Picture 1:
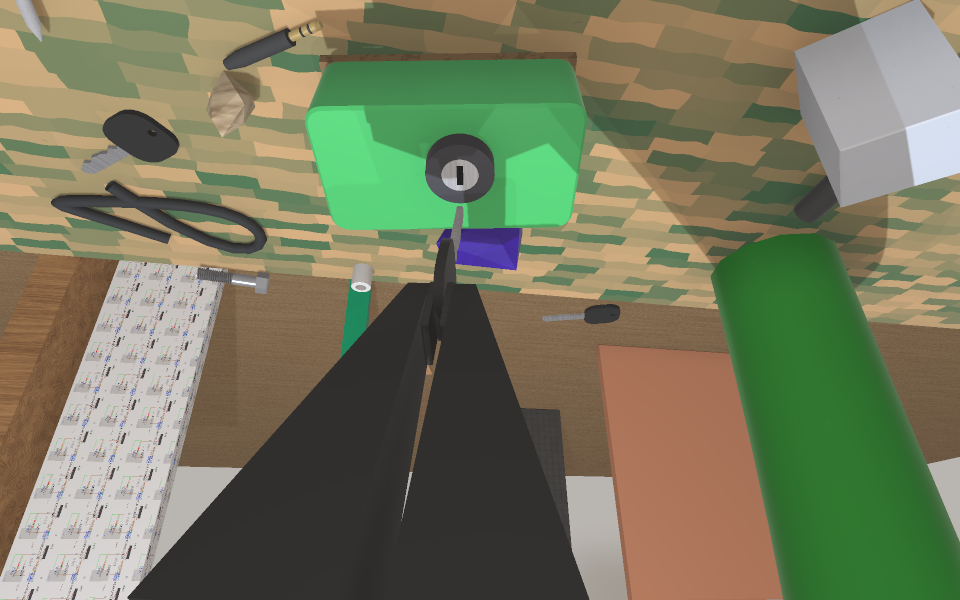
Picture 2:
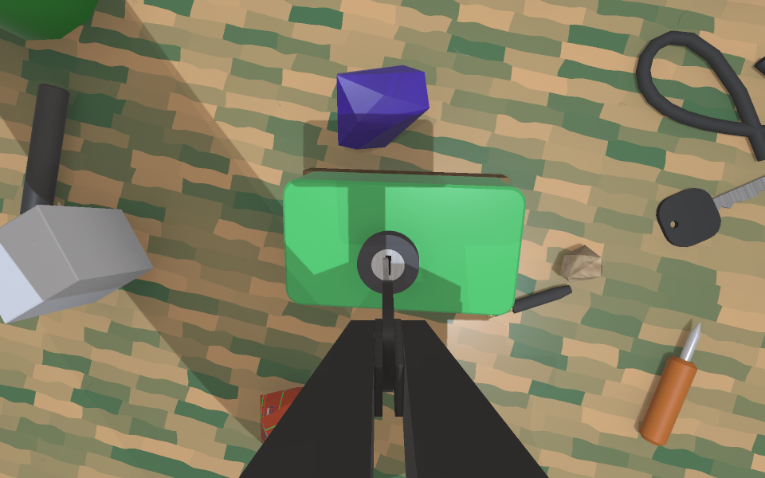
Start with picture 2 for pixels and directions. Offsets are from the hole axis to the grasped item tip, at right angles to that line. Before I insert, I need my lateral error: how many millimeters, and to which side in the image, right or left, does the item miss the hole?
1.3 mm, left

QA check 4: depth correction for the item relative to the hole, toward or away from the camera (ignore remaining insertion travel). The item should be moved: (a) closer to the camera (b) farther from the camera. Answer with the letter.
b

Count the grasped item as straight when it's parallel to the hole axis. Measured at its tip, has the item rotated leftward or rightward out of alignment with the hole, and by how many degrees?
Leftward, 5.9°

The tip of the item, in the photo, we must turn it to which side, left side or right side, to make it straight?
right

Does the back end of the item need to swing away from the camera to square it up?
No
